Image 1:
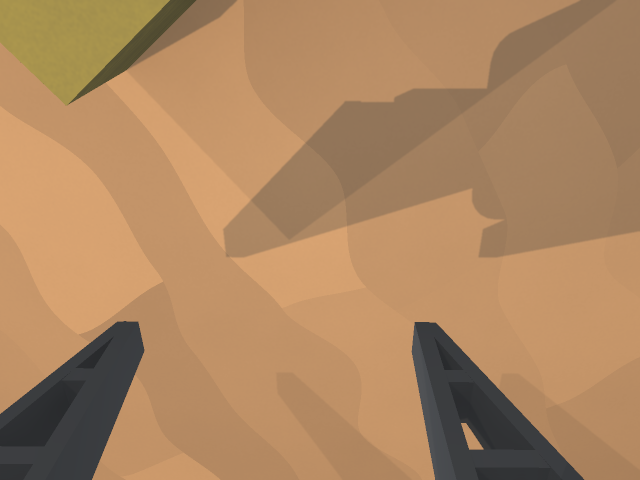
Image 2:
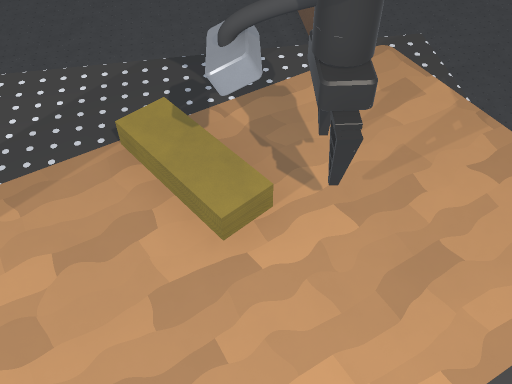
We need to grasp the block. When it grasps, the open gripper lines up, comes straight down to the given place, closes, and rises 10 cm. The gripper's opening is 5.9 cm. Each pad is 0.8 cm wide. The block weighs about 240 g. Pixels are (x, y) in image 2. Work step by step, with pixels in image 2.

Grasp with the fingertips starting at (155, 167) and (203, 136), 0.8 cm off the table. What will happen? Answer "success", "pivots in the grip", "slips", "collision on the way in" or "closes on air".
Way in: a finger hits the block at (146, 150).
Answer: collision on the way in
